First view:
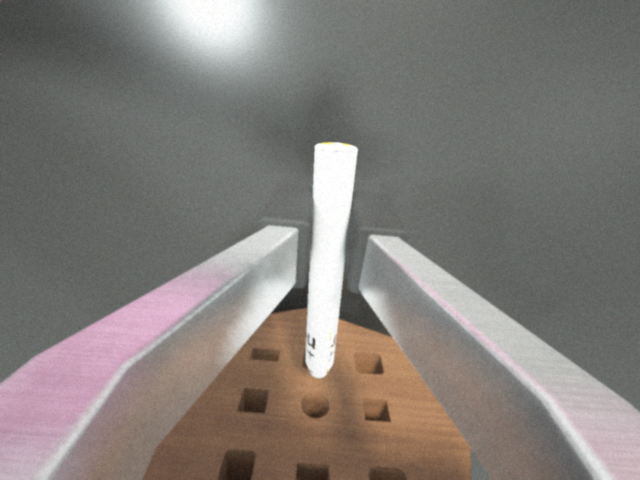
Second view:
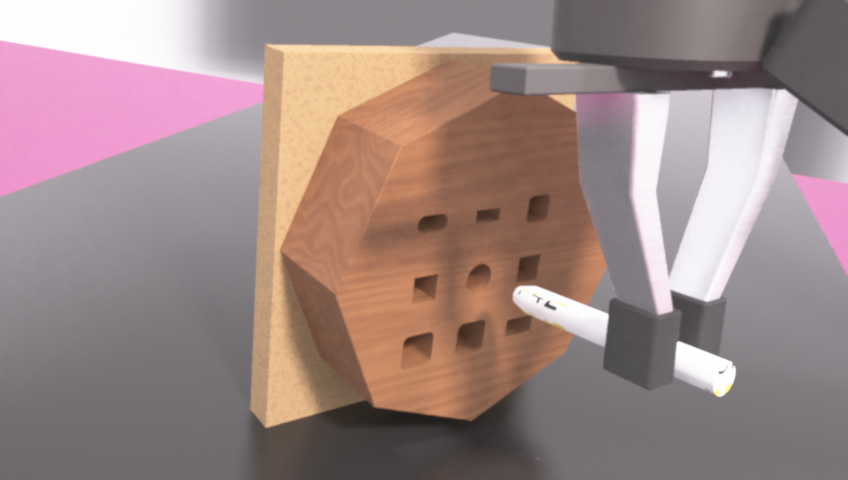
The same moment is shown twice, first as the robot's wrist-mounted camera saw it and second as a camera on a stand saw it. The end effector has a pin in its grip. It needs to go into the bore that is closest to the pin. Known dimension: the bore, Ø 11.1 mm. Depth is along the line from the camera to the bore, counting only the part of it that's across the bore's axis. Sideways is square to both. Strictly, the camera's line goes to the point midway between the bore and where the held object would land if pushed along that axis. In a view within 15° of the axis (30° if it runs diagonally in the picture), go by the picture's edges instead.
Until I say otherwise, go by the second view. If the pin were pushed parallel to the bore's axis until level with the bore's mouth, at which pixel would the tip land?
(480, 272)

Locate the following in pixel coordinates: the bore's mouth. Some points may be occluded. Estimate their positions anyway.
(478, 278)

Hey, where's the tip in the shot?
(519, 295)

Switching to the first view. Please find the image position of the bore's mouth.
(315, 404)

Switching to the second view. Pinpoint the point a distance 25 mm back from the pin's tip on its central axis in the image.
(575, 318)

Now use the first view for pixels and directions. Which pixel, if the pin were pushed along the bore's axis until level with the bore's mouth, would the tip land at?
(313, 410)

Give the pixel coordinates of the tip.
(318, 369)

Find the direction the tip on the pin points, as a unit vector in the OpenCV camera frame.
[-0.06, 0.87, 0.49]

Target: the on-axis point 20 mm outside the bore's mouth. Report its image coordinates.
(319, 365)

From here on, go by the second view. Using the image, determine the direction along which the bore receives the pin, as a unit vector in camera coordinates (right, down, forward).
[-0.58, -0.35, 0.74]

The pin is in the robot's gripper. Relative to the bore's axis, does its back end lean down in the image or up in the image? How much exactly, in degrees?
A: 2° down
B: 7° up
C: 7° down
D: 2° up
B

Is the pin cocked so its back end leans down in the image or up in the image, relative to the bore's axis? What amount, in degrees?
7° up

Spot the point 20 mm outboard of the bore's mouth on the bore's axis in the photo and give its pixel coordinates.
(516, 301)

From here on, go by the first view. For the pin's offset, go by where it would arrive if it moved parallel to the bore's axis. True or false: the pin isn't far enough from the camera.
True
